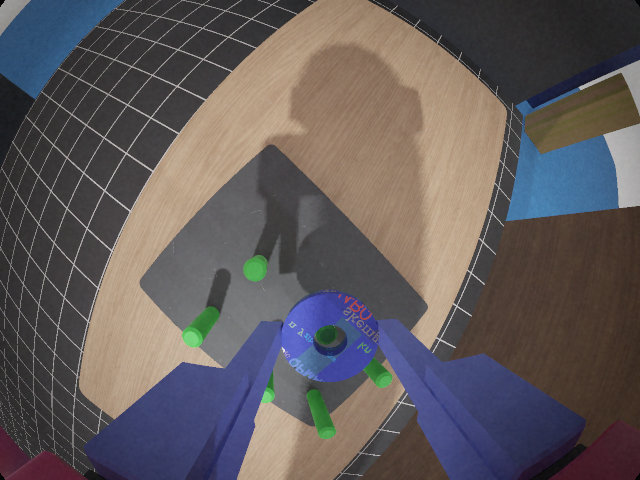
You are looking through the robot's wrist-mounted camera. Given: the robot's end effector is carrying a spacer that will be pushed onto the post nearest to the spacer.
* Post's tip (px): [327, 335]
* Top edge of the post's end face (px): [327, 328]
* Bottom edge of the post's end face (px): [327, 342]
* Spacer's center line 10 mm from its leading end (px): [330, 339]
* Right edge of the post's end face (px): [335, 335]
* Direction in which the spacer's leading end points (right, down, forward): [0.00, 0.02, 1.00]
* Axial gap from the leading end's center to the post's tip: 5.3 mm
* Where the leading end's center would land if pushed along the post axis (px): [327, 330]

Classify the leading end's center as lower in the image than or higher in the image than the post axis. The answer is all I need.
Higher

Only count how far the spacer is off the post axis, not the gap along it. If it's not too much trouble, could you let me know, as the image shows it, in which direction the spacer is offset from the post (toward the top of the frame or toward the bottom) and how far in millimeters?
Toward the top of the frame, 3.4 mm

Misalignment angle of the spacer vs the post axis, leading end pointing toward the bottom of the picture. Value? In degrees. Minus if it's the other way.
-1

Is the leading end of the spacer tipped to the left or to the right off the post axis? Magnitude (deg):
Right, 11°

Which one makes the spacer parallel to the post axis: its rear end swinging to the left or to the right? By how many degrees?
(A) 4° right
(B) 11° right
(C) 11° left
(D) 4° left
B
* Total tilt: 11°
